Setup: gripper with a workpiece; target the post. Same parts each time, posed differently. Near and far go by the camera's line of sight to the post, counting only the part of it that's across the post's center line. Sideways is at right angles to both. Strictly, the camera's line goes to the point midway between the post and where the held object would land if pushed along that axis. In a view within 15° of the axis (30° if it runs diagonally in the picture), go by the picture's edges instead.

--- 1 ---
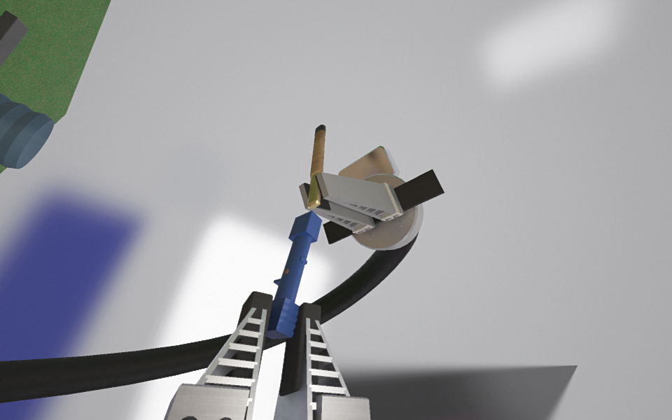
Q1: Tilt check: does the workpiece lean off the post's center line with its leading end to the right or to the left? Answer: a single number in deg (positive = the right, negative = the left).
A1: 8
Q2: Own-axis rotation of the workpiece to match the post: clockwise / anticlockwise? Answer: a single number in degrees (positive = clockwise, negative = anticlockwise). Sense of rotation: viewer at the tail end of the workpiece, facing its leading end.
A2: 0
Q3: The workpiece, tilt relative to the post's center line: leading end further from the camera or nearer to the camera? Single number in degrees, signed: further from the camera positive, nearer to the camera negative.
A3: -2
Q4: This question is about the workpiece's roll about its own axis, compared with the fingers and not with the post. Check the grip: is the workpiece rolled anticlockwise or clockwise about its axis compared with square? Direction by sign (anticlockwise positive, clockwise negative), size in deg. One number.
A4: -23

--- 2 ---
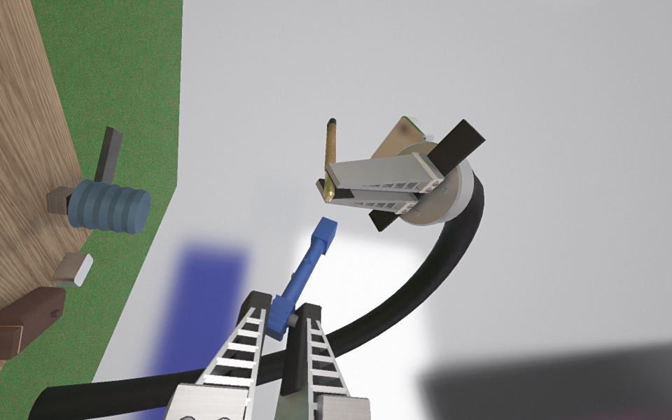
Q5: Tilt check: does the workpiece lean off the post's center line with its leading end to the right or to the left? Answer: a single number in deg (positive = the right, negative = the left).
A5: 21
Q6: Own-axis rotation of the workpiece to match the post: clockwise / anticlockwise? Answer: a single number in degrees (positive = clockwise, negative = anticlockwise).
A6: 22
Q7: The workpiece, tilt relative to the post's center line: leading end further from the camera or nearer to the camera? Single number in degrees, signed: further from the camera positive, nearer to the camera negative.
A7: 3
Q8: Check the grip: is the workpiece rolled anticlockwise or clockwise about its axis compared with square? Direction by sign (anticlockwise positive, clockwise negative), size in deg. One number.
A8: 23

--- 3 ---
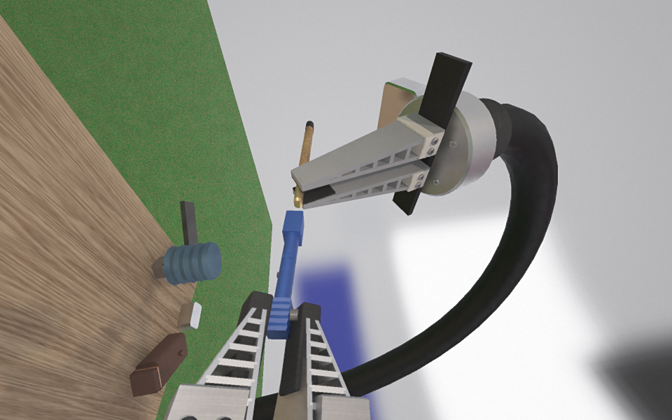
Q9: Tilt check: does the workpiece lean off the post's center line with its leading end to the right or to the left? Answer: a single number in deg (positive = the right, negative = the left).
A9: 0
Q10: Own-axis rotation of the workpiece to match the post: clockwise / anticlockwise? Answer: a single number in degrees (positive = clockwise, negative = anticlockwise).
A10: 0
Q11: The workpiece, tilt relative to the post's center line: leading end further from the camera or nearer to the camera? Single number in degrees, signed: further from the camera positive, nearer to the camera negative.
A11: 0
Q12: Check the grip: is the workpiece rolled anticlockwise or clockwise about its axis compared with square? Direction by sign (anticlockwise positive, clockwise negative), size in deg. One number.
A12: 27

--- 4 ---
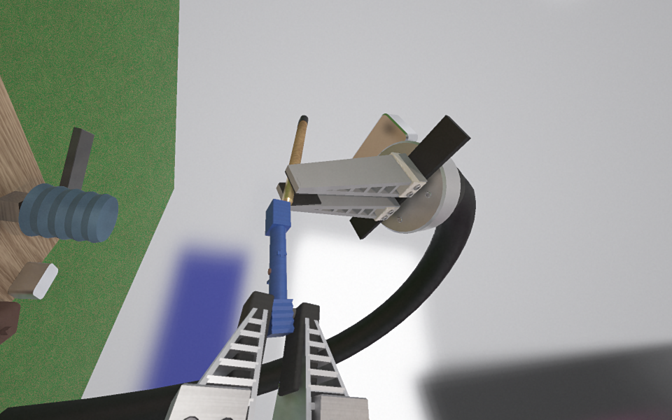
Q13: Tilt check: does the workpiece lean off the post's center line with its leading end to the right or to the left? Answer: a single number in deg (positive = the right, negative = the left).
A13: -10
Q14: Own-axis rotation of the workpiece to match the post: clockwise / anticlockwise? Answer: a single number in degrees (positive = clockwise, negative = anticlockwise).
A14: 0
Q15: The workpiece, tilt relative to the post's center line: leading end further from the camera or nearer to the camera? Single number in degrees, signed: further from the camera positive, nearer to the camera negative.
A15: -9
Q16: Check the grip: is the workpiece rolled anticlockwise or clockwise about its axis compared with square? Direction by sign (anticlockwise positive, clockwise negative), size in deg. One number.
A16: -1

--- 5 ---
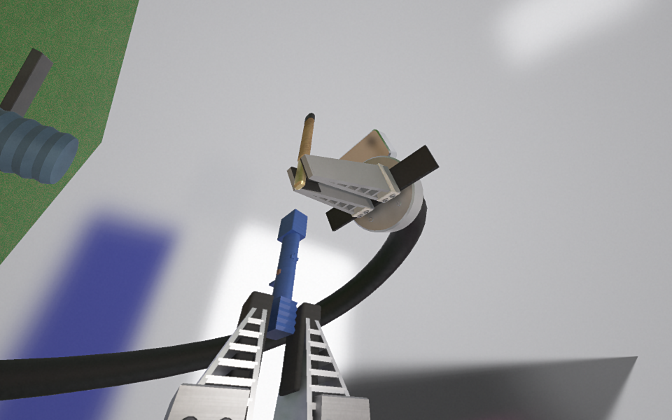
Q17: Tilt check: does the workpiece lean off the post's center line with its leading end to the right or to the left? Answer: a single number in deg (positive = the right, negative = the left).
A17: 0
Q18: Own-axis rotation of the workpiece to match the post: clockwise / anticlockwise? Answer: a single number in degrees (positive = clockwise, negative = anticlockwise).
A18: 0
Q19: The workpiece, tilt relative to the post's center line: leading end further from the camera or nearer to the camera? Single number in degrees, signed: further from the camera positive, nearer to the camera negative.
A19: 0
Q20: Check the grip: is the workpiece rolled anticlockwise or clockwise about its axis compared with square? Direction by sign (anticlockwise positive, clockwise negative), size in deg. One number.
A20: -16

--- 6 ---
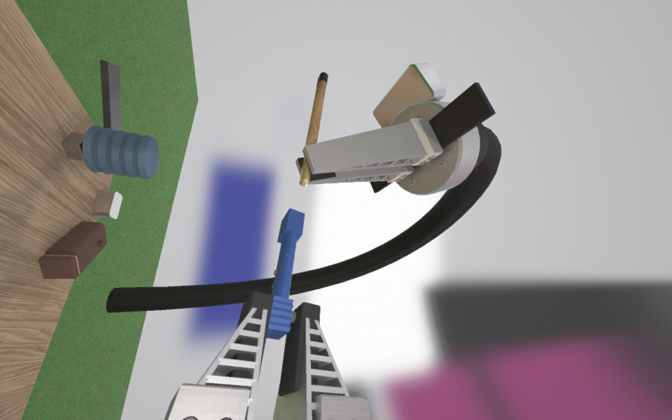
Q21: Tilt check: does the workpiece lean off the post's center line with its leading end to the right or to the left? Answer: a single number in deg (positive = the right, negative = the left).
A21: -1
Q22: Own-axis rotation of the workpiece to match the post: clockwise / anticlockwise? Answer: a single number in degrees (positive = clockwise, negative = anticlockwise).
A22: -2
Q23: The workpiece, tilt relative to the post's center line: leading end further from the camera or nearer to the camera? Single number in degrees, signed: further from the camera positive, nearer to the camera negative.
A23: 20
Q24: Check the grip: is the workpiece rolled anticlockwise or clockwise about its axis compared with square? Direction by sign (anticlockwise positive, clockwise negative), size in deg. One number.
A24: 0

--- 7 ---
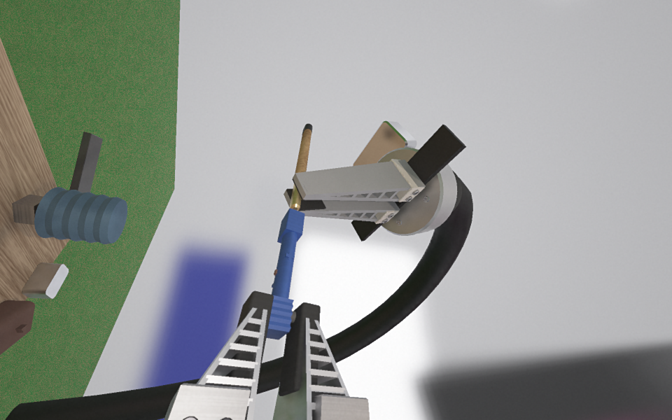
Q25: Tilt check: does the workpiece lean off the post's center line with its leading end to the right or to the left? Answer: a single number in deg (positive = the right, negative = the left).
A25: 0
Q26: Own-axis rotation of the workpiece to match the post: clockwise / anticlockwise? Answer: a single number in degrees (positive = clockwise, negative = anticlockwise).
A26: 0
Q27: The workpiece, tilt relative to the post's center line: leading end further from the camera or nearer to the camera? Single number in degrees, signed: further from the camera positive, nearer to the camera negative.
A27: 0
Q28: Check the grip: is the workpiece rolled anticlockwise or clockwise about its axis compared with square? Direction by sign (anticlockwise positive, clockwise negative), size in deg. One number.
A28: 0

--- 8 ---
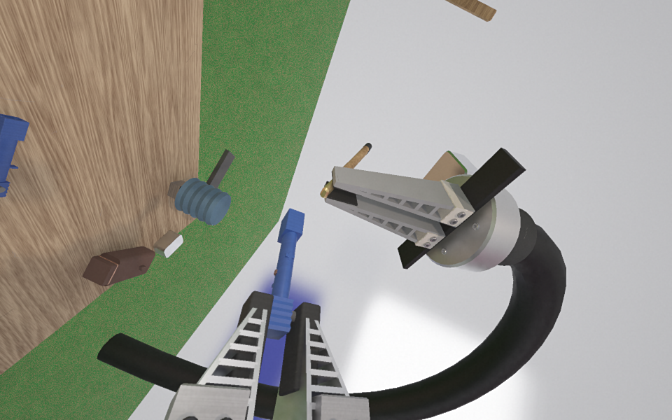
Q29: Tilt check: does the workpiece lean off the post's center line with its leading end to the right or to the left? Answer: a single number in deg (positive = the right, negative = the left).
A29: -26
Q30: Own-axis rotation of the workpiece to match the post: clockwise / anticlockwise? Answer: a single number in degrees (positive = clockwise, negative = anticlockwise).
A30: -6
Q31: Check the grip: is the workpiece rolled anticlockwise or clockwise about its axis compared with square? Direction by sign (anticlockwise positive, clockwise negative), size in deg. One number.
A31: 0
